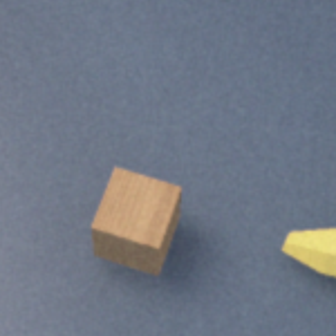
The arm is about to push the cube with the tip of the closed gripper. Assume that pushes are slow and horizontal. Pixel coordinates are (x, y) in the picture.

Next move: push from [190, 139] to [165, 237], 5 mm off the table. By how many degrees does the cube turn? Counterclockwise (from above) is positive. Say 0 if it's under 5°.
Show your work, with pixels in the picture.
In the picture, it goes mostly down.
The center of mass is at [137, 222]. Projected to the push's height, it's at [137, 231].
The push's line passes right of the center of mass.
Pushing down, right of the center of mass, turns it clockwise.
Answer: -45
